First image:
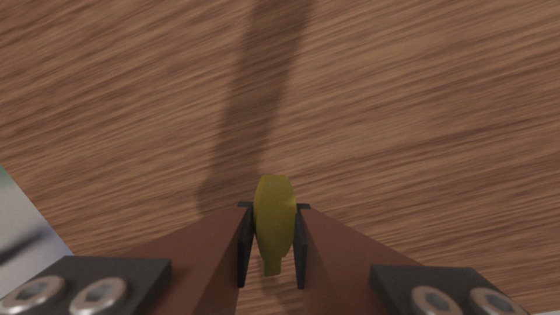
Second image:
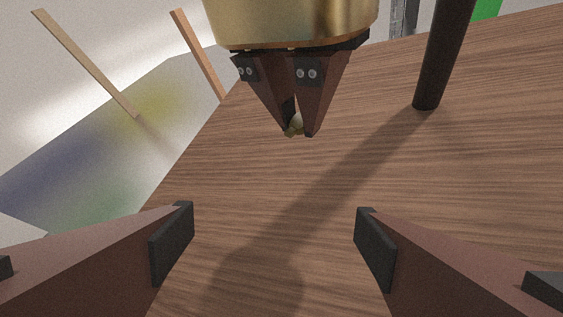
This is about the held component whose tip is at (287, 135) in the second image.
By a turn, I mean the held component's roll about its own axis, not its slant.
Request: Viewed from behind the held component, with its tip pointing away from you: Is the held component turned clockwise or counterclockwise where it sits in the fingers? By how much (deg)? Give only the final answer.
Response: Counterclockwise, 14 degrees

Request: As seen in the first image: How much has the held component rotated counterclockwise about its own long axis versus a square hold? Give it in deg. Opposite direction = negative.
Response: 14

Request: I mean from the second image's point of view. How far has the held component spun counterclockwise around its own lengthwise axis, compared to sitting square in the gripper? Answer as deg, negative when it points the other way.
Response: -14

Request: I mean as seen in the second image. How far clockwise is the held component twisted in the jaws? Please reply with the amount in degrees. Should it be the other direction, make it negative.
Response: 14
